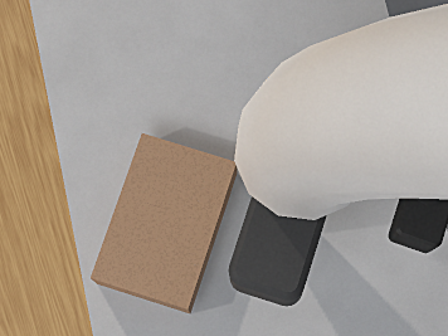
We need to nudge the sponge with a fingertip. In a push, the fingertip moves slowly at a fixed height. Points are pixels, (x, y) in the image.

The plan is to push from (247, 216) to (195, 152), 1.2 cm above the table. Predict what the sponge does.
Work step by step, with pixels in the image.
In the image, it goes mostly up.
The center of mass is at (166, 223).
The push's line passes right of the center of mass.
Pushing up, right of the center of mass, turns it counterclockwise.
Answer: It slides, and turns counterclockwise by about 30° (seen from above).
